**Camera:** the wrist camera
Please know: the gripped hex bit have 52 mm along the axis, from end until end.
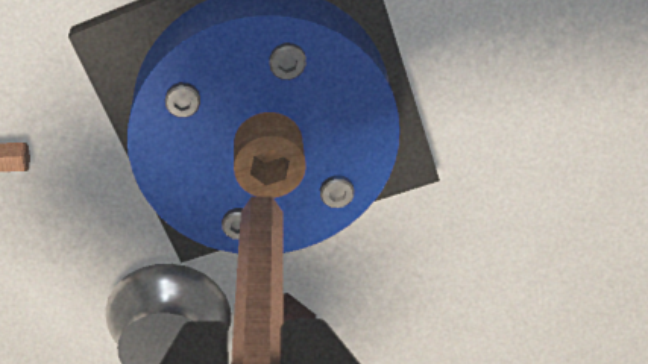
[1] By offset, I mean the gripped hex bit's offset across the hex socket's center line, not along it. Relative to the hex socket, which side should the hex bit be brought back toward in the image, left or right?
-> Right

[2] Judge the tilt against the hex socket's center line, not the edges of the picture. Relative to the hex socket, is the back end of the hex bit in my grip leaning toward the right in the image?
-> No

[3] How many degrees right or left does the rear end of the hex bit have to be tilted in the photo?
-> 2° right.

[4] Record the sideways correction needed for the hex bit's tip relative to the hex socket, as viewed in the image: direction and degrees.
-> Left, 2°

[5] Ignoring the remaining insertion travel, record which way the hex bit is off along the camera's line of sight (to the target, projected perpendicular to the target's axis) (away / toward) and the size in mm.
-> Toward, 1.4 mm

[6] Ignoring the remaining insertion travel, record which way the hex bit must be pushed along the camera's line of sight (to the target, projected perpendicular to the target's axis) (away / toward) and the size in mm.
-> Away, 1.4 mm

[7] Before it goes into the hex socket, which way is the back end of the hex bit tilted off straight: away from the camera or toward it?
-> The back end is tilted 2° toward the camera.

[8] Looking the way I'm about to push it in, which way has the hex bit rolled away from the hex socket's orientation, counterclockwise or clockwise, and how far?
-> Clockwise, 20°.
